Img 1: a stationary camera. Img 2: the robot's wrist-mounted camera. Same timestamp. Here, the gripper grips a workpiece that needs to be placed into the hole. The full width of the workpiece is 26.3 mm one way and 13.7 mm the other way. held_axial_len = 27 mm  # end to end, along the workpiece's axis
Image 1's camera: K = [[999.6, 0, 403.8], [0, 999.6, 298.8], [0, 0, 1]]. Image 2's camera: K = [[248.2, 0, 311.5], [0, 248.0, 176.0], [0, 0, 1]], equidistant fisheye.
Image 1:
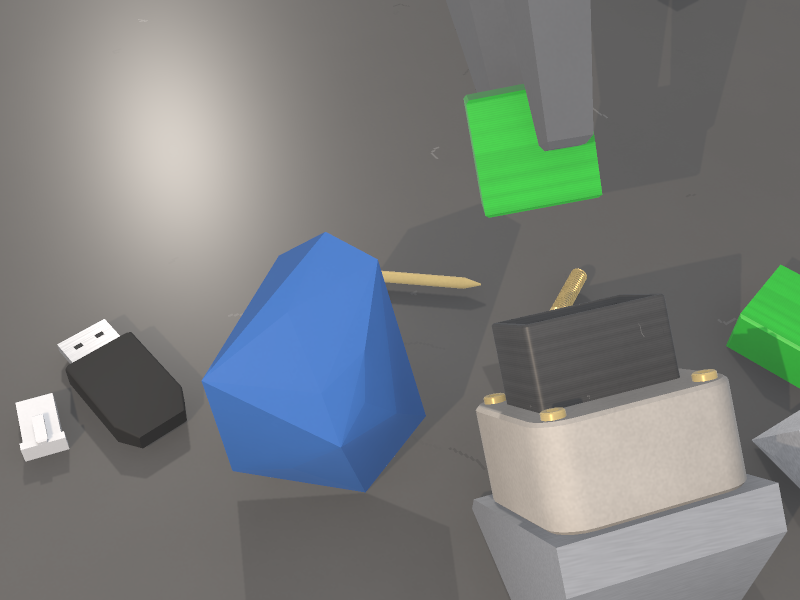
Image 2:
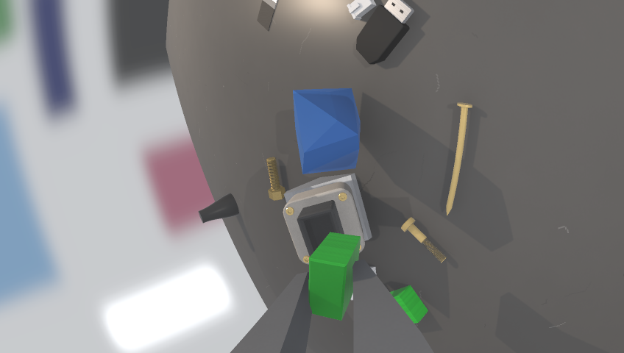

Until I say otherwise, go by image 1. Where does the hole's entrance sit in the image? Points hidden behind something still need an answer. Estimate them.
(575, 308)

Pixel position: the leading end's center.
(540, 202)

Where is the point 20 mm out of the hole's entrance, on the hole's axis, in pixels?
(558, 219)

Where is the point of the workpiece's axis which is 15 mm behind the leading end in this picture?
(530, 137)

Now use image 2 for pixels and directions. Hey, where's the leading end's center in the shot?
(343, 259)

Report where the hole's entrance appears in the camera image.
(323, 240)

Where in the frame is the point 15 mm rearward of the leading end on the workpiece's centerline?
(334, 276)

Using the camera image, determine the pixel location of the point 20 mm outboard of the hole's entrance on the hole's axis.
(319, 257)

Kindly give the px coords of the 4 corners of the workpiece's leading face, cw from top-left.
(332, 233), (359, 237), (354, 284), (329, 279)

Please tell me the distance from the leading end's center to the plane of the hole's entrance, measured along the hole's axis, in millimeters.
24.7

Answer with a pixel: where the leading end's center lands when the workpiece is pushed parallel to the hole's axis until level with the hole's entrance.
(344, 238)

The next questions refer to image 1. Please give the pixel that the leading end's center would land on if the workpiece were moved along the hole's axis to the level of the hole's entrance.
(561, 307)

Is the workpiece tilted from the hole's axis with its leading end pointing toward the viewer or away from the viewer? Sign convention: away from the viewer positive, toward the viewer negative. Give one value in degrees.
+13.8

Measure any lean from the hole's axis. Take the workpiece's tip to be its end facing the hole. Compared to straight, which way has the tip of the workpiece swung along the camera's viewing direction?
Away from the camera

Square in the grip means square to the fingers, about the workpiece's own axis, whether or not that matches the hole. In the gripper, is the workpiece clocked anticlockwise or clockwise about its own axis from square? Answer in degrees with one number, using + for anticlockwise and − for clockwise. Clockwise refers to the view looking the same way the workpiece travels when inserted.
-19.0

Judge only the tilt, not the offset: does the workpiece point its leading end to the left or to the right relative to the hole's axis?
Left

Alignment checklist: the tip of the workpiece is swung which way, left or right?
left

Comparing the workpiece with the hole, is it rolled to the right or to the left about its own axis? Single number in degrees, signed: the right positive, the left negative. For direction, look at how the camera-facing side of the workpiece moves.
-18.5

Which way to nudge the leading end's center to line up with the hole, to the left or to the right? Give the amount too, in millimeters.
3.1 mm right

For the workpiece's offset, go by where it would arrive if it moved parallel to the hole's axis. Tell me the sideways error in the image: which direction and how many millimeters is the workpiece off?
Left, 3.1 mm

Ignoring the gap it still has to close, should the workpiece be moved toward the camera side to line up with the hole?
Yes

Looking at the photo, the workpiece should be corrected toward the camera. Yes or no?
Yes
